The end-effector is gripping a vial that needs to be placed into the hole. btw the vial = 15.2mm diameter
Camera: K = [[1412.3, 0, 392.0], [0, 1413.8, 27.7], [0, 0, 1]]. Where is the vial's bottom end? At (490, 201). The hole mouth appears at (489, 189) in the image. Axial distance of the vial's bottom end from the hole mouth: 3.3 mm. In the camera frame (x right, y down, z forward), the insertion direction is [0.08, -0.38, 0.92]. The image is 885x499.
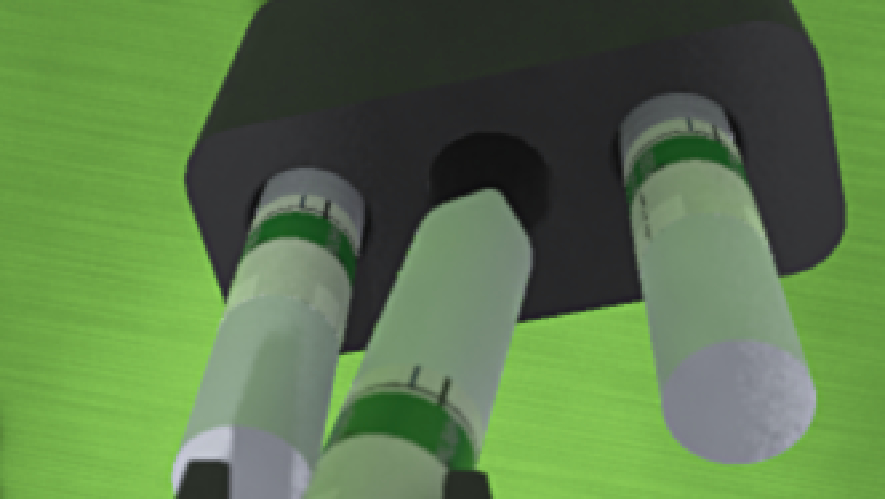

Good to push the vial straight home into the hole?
Not yet. Tilt the vial's tail end 9 degrees right, pivoting on its tip. Then slide it straight in.
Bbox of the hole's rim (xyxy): [427, 133, 552, 244]
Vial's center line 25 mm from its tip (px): (456, 300)
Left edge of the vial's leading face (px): (477, 200)
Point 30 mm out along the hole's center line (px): (486, 311)
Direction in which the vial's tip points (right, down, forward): [0.23, -0.37, 0.90]
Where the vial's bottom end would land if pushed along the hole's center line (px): (491, 190)
